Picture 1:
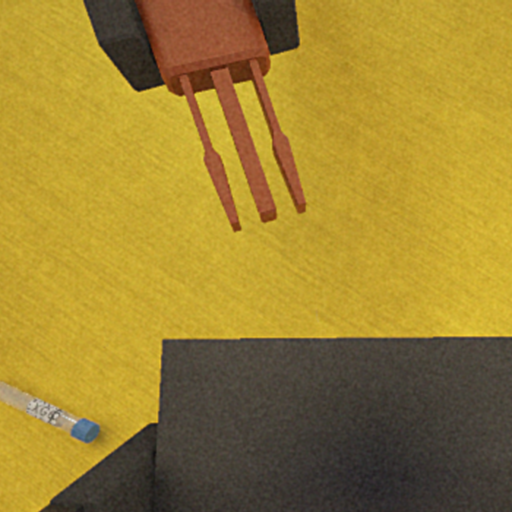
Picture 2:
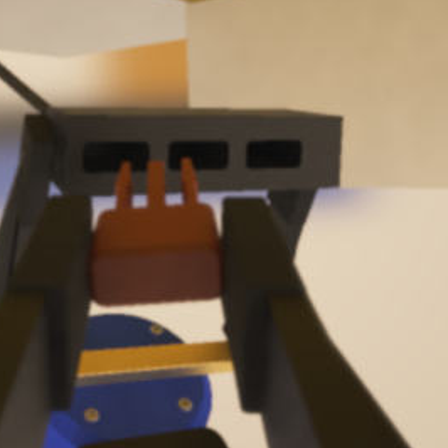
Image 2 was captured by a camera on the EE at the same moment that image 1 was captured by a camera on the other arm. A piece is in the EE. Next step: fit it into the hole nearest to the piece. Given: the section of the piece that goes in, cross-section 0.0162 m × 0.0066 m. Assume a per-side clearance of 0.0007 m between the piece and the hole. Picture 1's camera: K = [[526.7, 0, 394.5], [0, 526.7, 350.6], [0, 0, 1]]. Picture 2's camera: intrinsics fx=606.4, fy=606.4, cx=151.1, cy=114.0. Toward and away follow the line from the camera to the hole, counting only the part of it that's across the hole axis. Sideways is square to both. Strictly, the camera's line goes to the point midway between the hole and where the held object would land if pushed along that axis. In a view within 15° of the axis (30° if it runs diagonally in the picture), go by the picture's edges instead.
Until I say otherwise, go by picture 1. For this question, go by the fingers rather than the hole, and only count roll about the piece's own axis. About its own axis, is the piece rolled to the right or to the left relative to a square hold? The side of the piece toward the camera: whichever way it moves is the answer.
right
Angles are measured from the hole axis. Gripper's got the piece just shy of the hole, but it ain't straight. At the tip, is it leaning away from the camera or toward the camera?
Away
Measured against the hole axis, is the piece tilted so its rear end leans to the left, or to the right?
left
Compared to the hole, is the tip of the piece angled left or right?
Right.
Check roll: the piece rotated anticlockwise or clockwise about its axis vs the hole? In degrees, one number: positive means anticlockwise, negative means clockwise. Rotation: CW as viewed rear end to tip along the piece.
8
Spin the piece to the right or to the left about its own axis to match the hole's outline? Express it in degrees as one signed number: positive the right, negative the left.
-8
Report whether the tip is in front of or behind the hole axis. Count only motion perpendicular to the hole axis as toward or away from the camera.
in front
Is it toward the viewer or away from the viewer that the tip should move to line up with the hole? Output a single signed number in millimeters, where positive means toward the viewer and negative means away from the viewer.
-0.8
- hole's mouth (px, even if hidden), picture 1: [254, 347]
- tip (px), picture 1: [269, 217]
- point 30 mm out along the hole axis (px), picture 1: [258, 194]
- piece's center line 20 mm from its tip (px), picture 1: [234, 117]
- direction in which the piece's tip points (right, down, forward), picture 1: [0.32, 0.95, 0.04]
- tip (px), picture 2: [157, 174]
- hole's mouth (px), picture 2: [116, 157]
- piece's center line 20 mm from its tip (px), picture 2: [157, 211]
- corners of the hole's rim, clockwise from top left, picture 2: [83, 141], [150, 141], [149, 171], [82, 173]
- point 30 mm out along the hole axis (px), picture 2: [154, 177]
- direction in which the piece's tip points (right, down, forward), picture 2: [0.01, -0.24, 0.97]
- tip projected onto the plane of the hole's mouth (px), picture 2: [125, 158]
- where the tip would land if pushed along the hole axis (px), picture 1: [266, 347]
